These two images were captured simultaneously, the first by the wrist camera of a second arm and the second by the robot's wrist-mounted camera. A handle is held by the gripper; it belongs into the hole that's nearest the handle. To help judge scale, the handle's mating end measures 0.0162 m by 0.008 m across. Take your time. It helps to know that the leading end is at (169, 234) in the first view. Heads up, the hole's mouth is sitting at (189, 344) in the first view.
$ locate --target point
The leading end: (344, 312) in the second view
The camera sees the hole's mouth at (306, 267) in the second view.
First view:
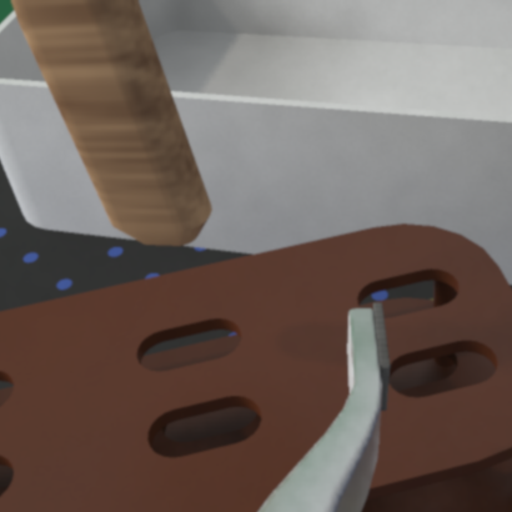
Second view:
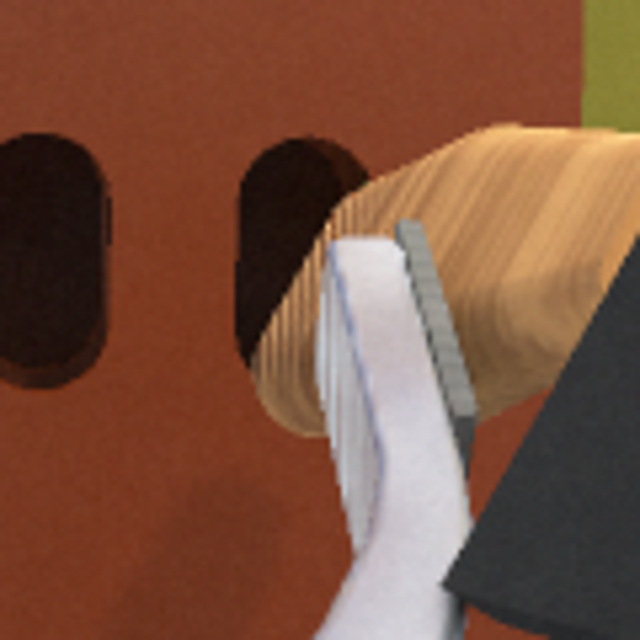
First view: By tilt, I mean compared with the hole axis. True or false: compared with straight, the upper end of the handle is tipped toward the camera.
False

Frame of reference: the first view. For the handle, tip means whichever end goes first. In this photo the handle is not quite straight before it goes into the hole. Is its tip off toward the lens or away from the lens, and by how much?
Toward the lens, 2.8°

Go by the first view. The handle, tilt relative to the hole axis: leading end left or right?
right

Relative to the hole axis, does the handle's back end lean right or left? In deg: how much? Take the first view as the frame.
5.6 degrees left

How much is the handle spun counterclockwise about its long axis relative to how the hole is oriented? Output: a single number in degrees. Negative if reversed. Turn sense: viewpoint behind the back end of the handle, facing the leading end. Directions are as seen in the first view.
-29.8

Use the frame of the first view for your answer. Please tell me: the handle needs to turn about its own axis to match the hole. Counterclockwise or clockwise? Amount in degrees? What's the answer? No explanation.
29.8 degrees counterclockwise

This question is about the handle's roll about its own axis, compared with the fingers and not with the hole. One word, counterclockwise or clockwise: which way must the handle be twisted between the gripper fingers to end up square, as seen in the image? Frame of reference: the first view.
counterclockwise

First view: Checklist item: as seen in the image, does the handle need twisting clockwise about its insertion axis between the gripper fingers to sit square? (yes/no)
No
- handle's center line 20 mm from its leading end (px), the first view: (122, 121)
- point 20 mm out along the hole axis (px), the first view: (163, 255)
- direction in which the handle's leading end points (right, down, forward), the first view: [0.20, 0.69, 0.69]
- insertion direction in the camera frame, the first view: [0.09, 0.69, 0.72]
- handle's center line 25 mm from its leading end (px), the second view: (422, 293)
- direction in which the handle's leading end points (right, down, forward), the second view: [-0.02, 0.04, 1.00]
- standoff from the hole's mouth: 23.7 mm
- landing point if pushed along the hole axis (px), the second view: (303, 291)
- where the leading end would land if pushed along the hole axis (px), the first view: (198, 342)

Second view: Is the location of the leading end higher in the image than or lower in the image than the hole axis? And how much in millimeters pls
1.6 mm lower
